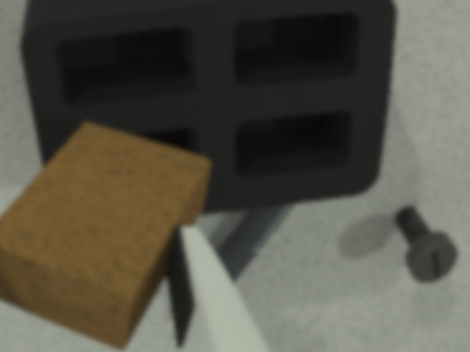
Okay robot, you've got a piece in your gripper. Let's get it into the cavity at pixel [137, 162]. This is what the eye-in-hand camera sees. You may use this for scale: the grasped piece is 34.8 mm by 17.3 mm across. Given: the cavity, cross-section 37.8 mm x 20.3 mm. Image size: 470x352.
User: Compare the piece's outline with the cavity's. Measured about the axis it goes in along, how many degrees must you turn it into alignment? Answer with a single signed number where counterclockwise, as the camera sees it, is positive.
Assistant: +10 degrees
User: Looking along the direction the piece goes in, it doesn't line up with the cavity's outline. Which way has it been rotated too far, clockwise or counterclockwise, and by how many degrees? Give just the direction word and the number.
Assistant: clockwise 10
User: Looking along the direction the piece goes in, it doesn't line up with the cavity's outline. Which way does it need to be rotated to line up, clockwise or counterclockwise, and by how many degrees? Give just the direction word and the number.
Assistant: counterclockwise 10
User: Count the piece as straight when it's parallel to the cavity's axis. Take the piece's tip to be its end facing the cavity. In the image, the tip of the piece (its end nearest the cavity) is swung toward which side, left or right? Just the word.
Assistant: right
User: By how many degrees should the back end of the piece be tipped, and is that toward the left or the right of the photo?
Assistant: 28°, toward the right.
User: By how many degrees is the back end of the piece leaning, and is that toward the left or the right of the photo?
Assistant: 28°, toward the left.
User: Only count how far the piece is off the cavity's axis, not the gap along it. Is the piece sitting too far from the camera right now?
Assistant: No
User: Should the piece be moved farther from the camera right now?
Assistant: Yes
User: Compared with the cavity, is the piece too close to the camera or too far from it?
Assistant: Too close
